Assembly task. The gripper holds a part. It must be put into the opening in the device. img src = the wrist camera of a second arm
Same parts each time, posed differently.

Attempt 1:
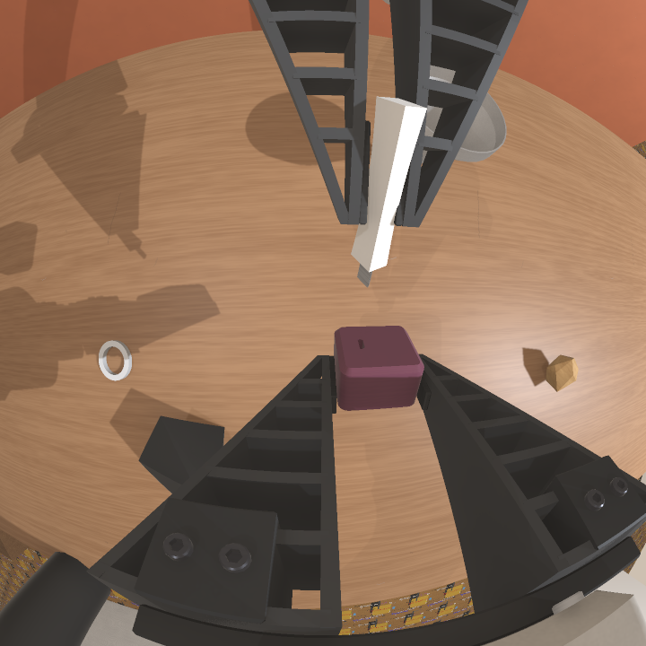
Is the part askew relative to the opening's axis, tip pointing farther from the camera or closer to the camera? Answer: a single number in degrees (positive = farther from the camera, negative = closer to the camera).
20.3
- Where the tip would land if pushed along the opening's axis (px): (358, 342)

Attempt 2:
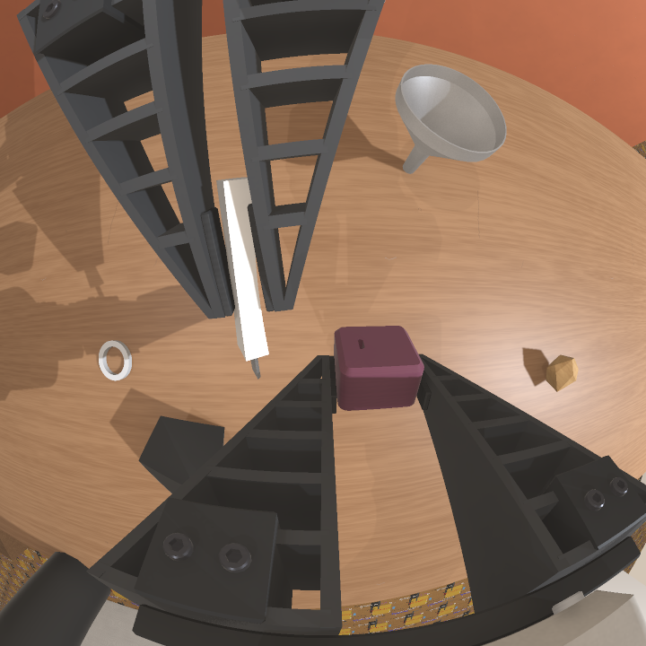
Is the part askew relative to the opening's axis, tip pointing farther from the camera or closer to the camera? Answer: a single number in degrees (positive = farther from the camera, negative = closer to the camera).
0.3
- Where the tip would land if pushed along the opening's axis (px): (257, 377)

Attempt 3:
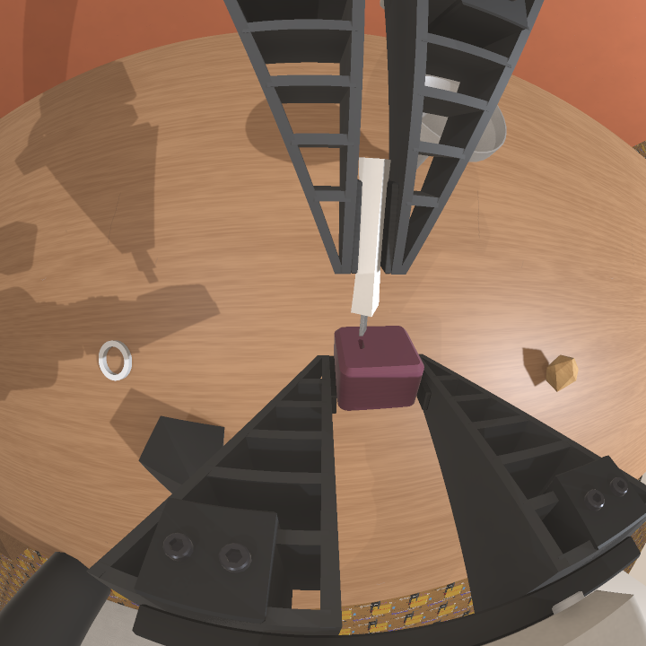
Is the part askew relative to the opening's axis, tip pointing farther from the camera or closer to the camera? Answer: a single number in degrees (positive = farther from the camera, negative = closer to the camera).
0.3
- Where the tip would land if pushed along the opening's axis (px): (361, 347)

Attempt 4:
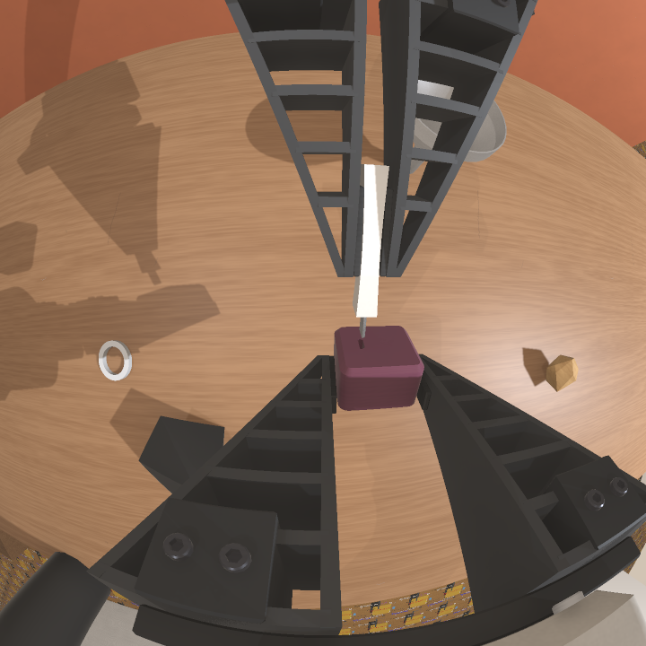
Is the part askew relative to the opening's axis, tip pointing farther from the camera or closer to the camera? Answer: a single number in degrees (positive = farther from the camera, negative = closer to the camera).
0.0
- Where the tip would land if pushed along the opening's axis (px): (361, 343)

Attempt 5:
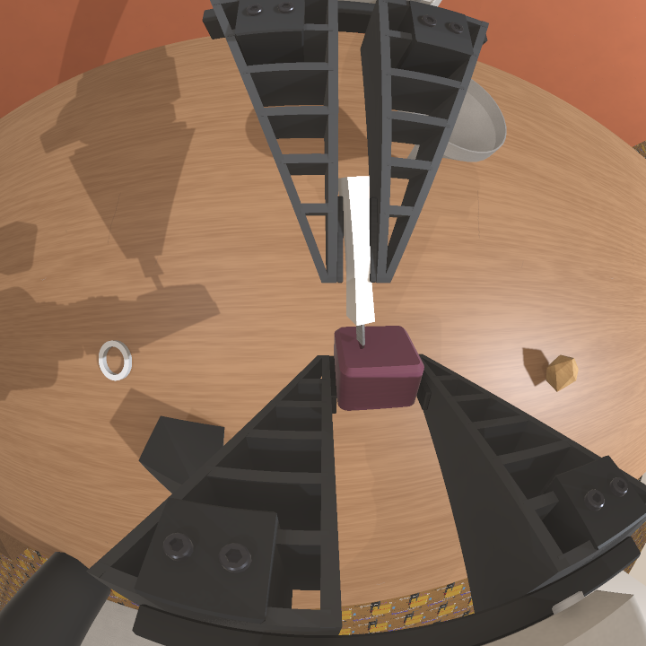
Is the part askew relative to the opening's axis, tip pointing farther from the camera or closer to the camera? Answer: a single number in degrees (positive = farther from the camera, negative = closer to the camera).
-4.4
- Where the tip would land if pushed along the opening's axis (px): (361, 343)
